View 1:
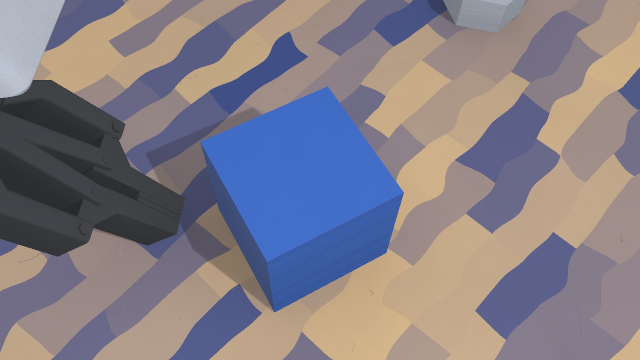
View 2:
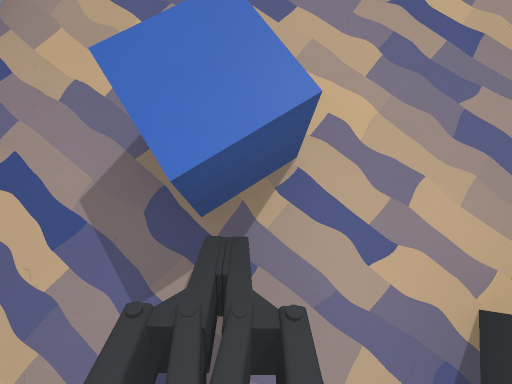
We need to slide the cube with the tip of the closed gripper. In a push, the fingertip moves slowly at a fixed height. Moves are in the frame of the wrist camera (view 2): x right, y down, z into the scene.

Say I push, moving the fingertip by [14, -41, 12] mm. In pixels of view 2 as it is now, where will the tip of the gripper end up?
[260, 161]

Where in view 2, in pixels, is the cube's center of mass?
[213, 113]

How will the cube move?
It slides, and turns counterclockwise by about 15° (seen from above).
